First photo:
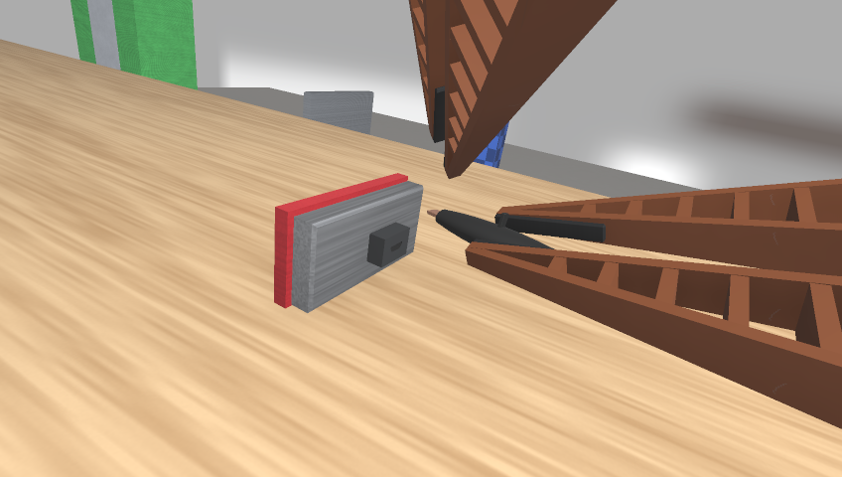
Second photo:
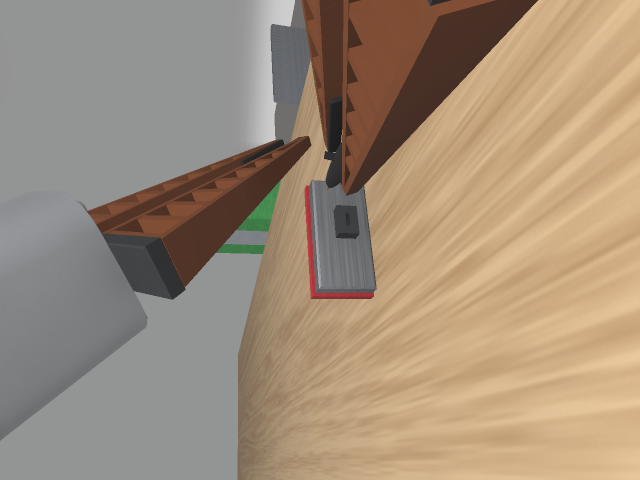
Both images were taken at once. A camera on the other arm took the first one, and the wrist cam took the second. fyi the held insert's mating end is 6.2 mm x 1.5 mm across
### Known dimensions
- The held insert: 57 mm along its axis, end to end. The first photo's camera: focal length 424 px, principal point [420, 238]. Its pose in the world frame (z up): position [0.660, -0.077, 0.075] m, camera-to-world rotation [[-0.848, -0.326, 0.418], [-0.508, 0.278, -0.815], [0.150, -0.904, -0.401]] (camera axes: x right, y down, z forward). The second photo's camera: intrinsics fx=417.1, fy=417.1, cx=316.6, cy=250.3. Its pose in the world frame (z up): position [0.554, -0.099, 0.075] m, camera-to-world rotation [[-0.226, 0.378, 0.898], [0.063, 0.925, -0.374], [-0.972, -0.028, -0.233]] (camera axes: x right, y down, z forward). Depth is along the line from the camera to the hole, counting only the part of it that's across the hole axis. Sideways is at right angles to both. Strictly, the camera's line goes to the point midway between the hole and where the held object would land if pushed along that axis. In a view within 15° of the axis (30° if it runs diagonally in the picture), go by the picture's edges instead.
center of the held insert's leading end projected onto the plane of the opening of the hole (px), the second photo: [327, 186]
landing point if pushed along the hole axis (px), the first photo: [426, 210]
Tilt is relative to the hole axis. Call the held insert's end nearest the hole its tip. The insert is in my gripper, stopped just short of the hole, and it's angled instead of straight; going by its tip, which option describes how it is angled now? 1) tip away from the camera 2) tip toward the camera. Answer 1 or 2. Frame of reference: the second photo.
1
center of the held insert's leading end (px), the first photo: [431, 211]
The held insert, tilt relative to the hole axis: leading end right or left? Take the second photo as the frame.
left
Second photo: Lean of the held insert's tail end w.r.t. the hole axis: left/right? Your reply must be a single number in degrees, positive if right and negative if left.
4
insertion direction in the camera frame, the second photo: [-0.23, 0.38, 0.90]
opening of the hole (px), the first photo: [396, 247]
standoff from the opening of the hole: 2 mm
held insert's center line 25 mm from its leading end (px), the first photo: [490, 237]
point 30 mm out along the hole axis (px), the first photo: [477, 280]
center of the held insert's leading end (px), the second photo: [328, 184]
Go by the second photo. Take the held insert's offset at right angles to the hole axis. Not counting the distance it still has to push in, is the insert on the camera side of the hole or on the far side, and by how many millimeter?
On the far side, 11 mm.
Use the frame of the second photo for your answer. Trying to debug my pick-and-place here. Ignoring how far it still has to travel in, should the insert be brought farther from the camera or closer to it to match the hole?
Closer
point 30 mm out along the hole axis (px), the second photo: [369, 186]
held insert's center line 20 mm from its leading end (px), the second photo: [340, 166]
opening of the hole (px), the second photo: [348, 219]
